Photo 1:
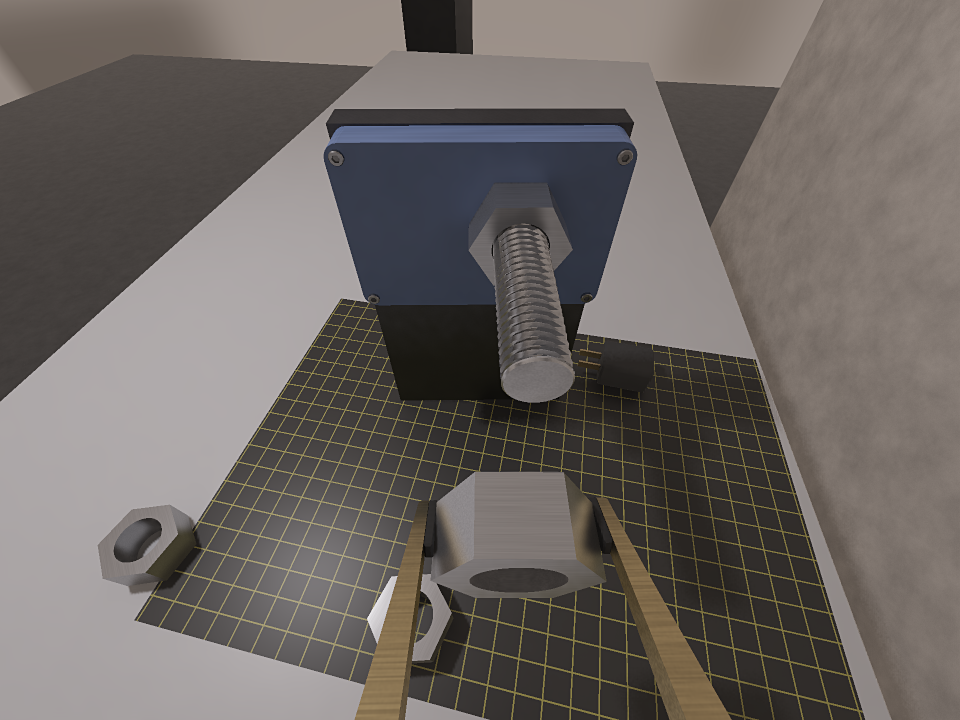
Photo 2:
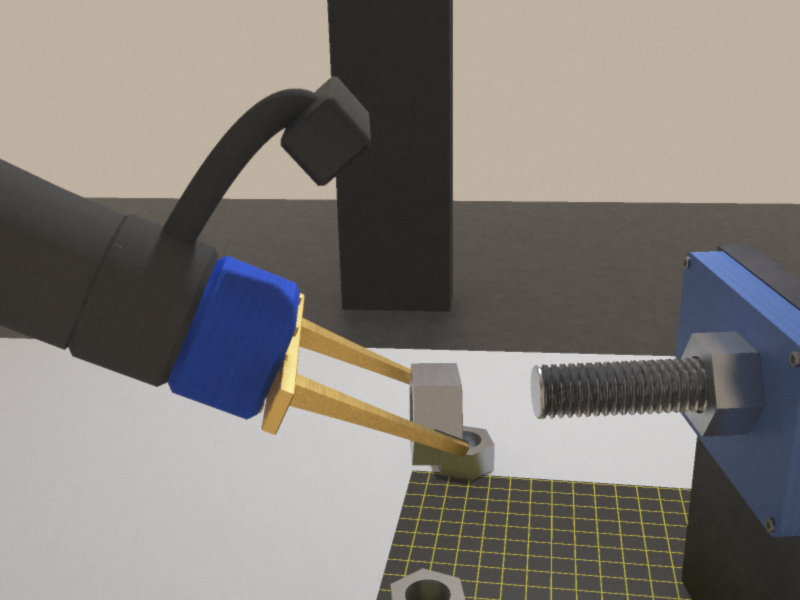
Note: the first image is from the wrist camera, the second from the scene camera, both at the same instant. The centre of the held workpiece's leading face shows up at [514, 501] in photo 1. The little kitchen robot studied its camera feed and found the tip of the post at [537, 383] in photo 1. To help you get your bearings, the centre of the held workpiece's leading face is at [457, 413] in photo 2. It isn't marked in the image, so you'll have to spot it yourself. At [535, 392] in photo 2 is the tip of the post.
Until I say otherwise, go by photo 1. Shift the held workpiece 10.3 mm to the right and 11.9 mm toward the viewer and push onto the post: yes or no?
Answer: No. Tilt the held workpiece's tail end 2° away from the viewer, pivoting on its leading end. Then make that move, and slide it straight on.
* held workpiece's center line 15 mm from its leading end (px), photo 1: [517, 558]
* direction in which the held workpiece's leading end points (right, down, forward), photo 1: [0.00, -0.75, 0.66]
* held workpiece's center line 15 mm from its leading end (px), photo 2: [423, 413]
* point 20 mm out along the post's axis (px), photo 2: [488, 394]
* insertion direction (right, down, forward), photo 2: [1.00, -0.04, 0.05]
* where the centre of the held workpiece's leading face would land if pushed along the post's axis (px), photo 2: [530, 410]
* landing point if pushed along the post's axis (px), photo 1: [507, 406]
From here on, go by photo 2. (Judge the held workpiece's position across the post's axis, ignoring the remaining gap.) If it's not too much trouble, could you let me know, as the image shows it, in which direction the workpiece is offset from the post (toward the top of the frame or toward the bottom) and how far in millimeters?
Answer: Toward the bottom of the frame, 7.7 mm
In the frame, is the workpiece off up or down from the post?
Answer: down
